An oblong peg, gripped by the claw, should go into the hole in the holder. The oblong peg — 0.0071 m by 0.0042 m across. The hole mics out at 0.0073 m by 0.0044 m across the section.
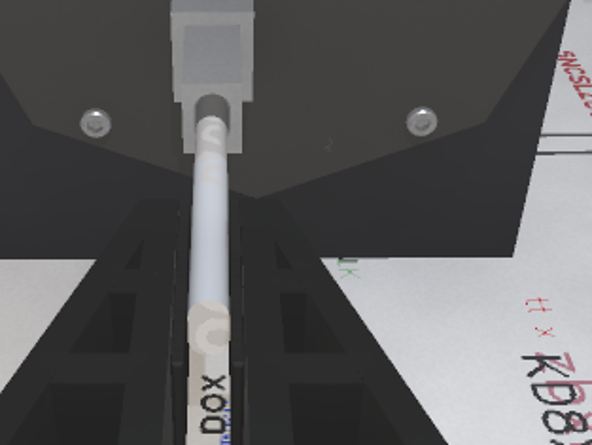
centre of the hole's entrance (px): (212, 119)
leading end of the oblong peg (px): (211, 139)
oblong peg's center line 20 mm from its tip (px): (210, 222)
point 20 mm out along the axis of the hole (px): (211, 211)
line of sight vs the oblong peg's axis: 29 degrees
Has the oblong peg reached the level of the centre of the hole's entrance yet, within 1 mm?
yes
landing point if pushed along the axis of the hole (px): (211, 137)
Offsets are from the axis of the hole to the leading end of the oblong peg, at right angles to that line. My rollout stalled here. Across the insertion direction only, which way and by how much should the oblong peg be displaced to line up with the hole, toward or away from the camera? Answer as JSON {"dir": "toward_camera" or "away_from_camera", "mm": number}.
{"dir": "toward_camera", "mm": 3}
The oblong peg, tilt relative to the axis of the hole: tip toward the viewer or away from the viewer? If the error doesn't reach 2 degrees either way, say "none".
away
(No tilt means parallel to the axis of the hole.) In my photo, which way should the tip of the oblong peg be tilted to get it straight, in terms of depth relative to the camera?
Toward the camera
